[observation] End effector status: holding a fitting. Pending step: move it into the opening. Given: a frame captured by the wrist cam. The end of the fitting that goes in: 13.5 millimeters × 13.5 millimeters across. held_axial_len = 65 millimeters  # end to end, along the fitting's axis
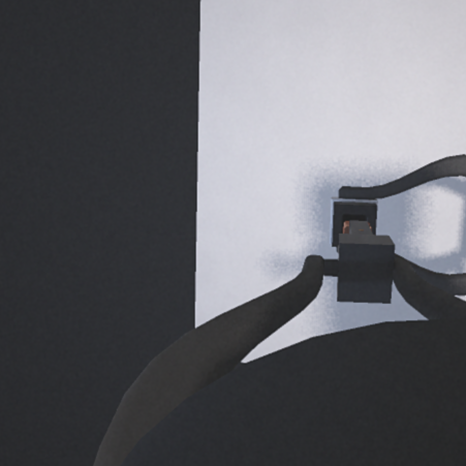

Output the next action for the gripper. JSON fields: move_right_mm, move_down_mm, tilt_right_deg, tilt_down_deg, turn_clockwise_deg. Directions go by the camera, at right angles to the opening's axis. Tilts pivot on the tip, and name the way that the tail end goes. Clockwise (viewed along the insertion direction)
{"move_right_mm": 0.0, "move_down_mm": 0.0, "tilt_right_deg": 0, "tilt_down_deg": 0, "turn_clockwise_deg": 0}
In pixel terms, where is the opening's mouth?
[354, 226]
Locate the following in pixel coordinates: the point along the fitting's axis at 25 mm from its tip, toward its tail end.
[358, 245]
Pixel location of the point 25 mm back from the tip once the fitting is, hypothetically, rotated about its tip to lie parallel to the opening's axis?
[358, 245]
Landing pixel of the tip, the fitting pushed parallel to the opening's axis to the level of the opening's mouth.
[354, 226]
